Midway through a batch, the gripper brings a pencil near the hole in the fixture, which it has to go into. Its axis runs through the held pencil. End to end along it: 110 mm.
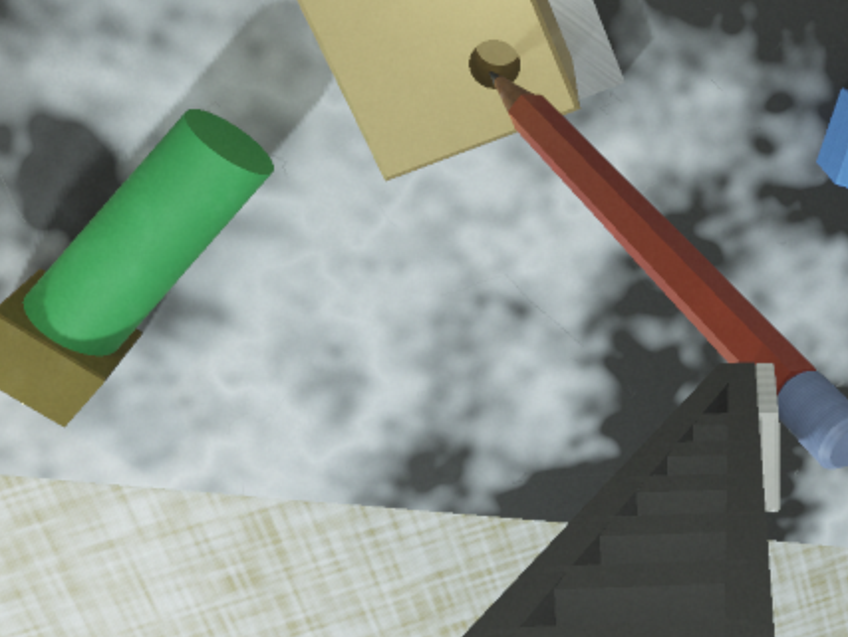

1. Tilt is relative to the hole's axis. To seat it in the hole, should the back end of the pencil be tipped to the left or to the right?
left
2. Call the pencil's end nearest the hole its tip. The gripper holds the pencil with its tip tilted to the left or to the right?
The tip is tilted to the left.
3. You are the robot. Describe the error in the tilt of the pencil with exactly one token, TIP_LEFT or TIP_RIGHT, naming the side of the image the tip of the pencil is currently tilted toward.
TIP_LEFT
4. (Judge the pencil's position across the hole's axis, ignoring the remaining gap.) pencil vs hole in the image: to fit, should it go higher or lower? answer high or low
high
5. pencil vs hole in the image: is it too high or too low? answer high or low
low
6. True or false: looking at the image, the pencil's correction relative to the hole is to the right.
True
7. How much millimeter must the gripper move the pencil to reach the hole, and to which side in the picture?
0.7 mm to the right
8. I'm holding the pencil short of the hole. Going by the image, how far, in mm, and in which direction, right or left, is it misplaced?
0.7 mm, left
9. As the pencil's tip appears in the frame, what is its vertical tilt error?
Tip tilted up
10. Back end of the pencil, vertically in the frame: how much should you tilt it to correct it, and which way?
13.2°, up
